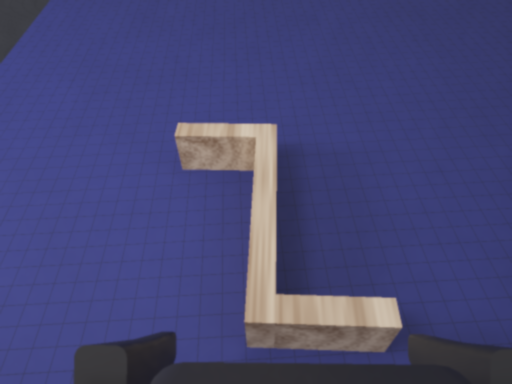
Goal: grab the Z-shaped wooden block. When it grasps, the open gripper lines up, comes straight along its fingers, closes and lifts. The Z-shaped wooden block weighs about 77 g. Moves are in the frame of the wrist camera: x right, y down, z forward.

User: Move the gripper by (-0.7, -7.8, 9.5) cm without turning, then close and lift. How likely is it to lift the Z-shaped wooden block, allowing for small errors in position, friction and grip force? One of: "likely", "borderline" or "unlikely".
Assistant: unlikely

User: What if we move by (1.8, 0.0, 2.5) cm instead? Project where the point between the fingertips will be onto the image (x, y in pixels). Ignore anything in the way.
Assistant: (326, 323)

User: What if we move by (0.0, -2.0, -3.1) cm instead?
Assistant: (301, 322)

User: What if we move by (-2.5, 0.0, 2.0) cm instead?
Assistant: (228, 327)
